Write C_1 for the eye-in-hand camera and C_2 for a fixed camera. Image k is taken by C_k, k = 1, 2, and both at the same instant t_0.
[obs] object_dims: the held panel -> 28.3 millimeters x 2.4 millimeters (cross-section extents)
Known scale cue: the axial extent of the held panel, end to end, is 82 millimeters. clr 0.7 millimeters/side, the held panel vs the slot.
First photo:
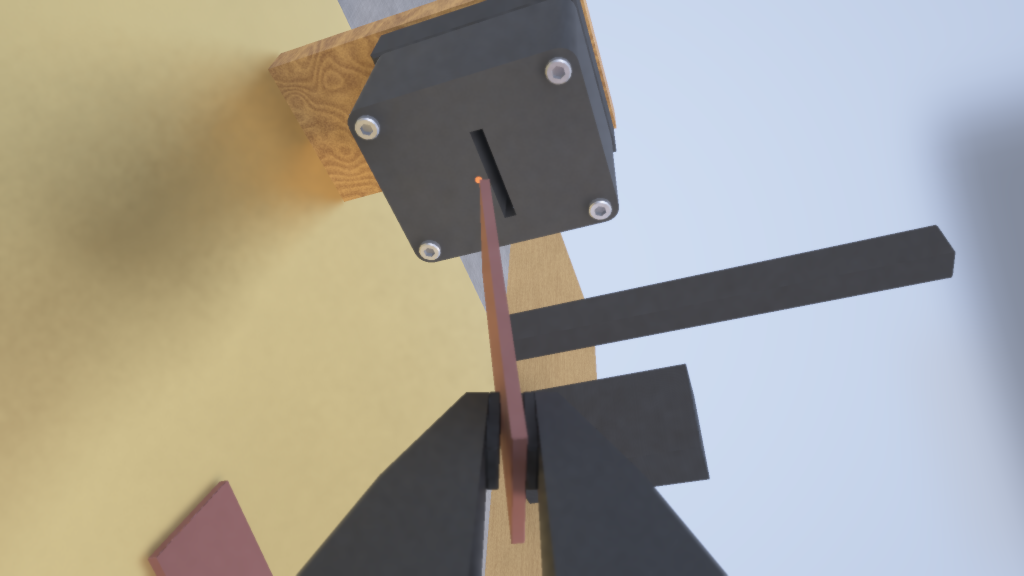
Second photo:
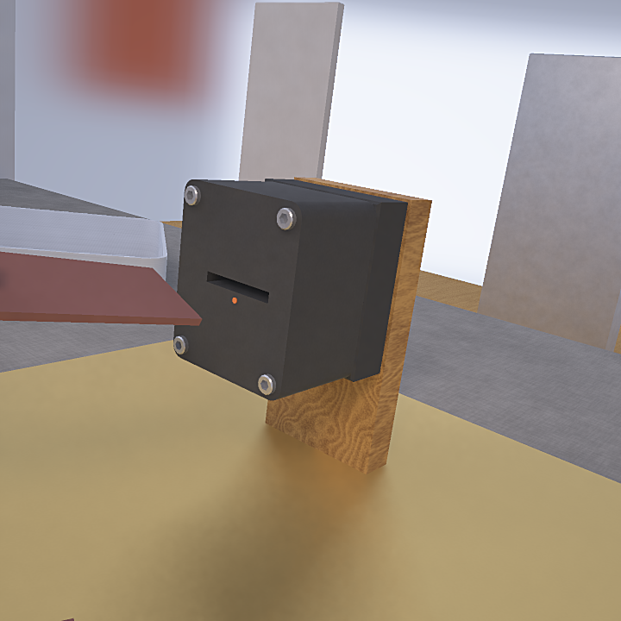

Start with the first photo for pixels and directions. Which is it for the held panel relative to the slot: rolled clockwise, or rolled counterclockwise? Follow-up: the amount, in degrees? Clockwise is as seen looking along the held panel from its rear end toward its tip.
Clockwise, 19 deg
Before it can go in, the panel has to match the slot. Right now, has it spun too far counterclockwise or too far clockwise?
clockwise
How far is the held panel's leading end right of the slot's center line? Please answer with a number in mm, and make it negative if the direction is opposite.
-0.3
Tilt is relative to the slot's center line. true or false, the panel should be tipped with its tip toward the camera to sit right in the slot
true
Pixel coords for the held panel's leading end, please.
(485, 227)
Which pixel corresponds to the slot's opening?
(494, 175)
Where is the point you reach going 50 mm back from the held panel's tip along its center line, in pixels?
(502, 360)
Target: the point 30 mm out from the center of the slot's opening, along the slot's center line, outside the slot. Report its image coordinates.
(485, 237)
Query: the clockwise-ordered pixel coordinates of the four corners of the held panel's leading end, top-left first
(479, 179), (489, 178), (490, 271), (482, 272)
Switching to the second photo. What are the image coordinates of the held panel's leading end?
(175, 295)
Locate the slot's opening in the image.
(236, 286)
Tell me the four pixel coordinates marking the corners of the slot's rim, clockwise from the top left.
(207, 271), (269, 292), (267, 303), (206, 281)
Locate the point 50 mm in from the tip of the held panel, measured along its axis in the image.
(18, 284)
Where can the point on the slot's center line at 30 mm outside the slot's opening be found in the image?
(163, 296)
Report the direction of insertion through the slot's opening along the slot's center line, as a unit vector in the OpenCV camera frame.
[0.64, -0.13, 0.75]
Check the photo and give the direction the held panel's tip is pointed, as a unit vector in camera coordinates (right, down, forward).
[0.62, 0.02, 0.79]
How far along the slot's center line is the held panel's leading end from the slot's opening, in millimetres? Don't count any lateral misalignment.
25.6 mm
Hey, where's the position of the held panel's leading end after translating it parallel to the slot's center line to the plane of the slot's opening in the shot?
(236, 287)
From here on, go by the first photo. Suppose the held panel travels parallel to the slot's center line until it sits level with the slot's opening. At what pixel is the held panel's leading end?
(493, 175)
